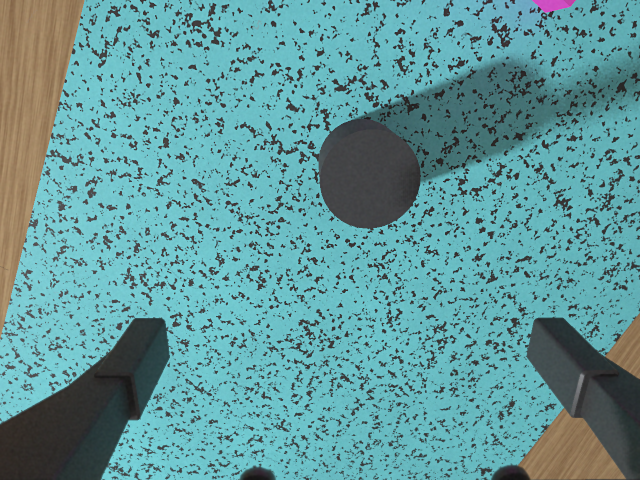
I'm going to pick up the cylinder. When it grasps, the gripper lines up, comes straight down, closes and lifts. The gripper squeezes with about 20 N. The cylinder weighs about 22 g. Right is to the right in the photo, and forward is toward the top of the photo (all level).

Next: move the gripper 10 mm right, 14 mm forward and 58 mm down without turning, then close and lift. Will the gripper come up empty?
Yes
